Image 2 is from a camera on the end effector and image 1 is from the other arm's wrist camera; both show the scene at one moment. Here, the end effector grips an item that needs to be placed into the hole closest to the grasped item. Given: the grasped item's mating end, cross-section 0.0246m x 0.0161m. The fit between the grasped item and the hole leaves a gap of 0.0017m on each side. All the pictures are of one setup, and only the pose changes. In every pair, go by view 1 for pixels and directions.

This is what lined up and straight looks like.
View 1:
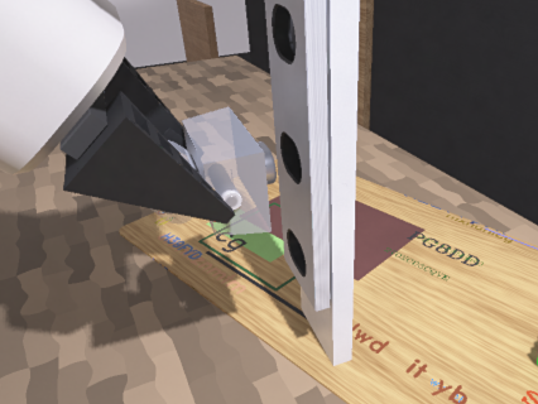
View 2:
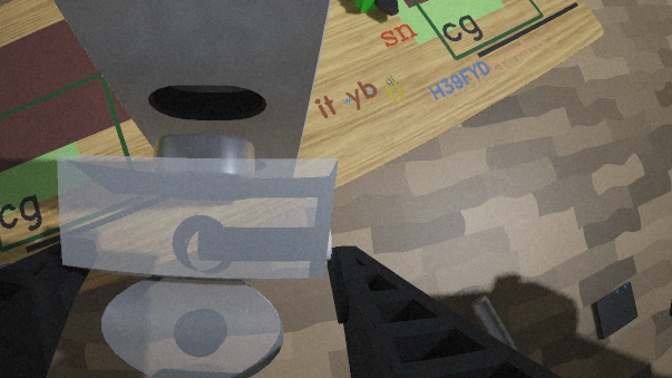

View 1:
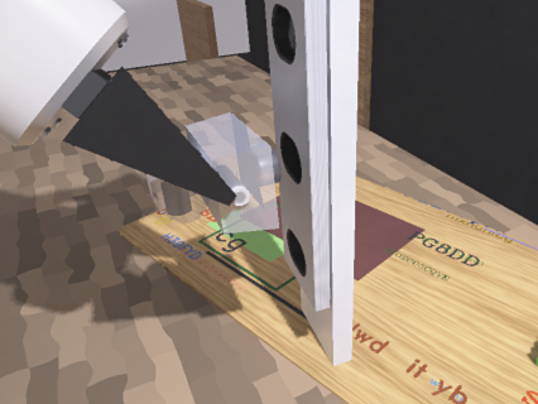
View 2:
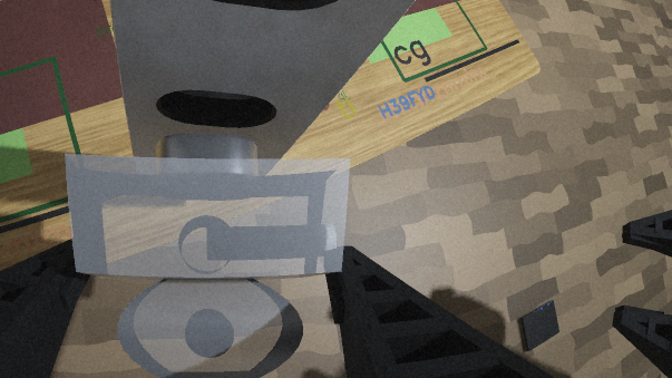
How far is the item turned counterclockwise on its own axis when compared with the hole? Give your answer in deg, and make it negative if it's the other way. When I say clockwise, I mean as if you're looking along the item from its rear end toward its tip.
4.3

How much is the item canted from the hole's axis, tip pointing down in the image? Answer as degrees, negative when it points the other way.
-0.9

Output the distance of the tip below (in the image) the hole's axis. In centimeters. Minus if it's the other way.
0.06

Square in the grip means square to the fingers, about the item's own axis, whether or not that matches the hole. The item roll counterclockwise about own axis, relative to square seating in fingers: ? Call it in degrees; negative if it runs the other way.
-8.6

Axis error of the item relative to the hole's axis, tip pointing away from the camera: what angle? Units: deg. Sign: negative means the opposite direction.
2.5

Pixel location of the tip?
x=272, y=162

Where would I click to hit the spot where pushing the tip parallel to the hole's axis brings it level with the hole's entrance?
x=289, y=159

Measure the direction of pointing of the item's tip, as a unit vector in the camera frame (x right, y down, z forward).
[0.90, -0.24, 0.37]

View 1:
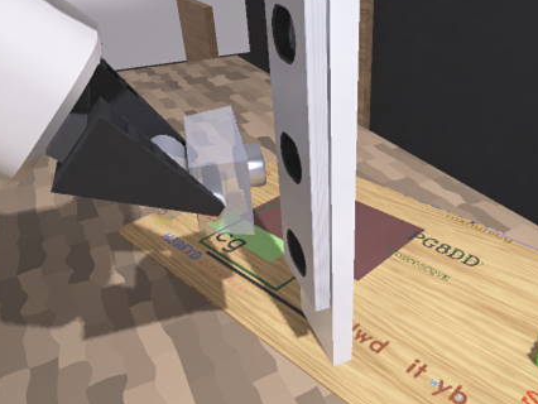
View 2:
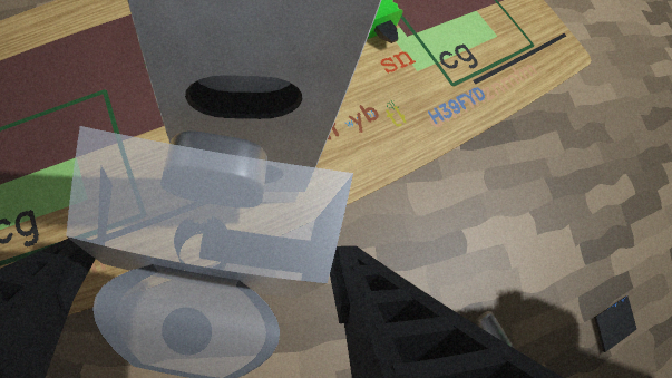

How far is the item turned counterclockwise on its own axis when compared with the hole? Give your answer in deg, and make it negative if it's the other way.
-3.5

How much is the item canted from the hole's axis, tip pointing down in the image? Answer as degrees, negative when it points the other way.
3.9

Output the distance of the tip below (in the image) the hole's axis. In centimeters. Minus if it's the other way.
0.05

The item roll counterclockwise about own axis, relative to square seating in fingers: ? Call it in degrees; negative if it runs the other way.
-6.8

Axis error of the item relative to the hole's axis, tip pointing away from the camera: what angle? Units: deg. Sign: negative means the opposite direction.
-6.2

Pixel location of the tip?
x=261, y=164

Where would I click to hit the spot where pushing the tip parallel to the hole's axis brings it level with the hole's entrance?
x=286, y=159

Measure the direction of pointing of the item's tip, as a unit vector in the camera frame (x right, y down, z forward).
[0.96, -0.15, 0.24]

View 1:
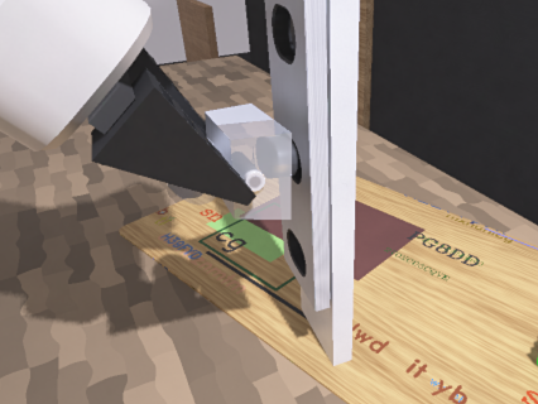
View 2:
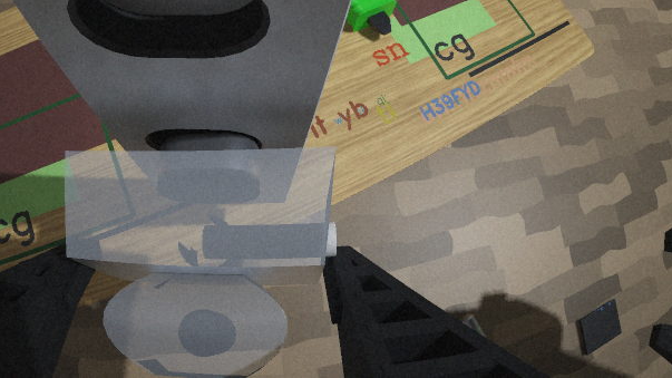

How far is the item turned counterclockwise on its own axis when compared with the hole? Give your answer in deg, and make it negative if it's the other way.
5.8

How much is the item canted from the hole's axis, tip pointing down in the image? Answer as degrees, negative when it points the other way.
5.0

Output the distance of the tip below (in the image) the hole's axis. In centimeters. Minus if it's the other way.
-0.12

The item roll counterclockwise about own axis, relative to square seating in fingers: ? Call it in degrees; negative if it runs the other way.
4.1

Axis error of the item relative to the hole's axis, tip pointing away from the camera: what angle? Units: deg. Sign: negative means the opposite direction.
2.5

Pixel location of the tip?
x=288, y=155

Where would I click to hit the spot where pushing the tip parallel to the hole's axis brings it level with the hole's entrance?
x=291, y=154

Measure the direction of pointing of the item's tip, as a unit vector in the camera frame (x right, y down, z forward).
[0.91, -0.14, 0.38]
